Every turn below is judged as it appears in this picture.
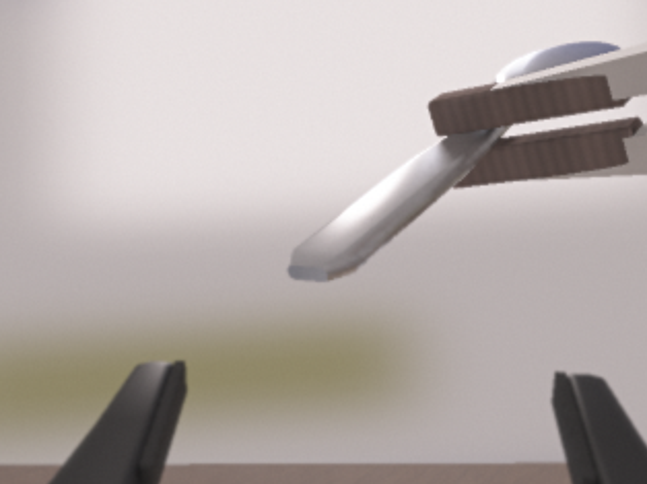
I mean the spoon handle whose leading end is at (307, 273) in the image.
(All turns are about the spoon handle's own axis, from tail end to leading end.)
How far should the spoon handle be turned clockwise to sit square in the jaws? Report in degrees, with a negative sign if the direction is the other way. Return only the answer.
-9
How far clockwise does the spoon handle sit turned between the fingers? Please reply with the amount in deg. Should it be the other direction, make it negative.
9
